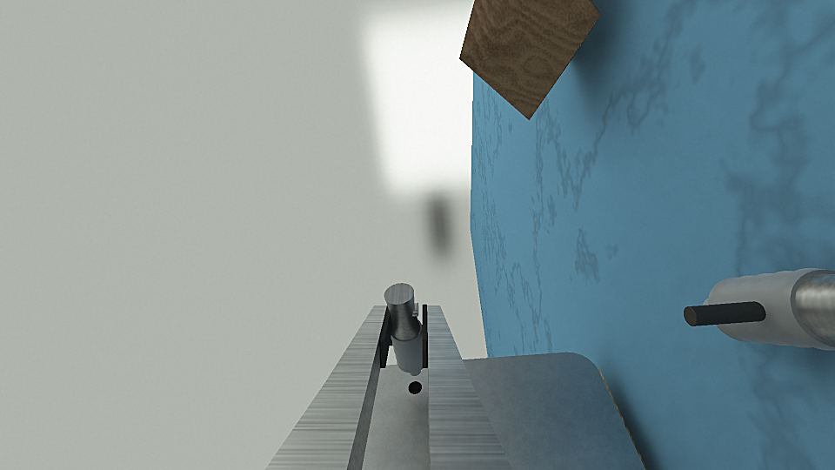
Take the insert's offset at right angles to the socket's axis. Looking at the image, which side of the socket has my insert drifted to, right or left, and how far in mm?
Right, 1.3 mm
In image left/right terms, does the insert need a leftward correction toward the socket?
Yes
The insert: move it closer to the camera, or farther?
Closer
